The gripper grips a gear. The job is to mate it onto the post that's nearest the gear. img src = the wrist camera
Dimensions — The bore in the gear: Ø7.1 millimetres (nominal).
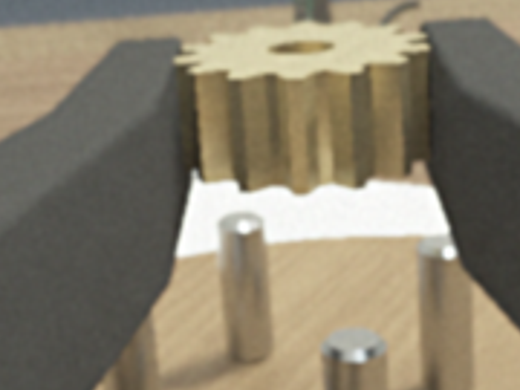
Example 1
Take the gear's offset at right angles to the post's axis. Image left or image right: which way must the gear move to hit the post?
Image right
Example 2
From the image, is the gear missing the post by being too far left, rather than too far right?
Yes
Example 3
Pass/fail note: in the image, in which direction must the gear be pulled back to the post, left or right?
Right
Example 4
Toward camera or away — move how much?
7.5 mm toward the camera.
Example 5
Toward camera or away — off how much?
7.5 mm away from the camera.
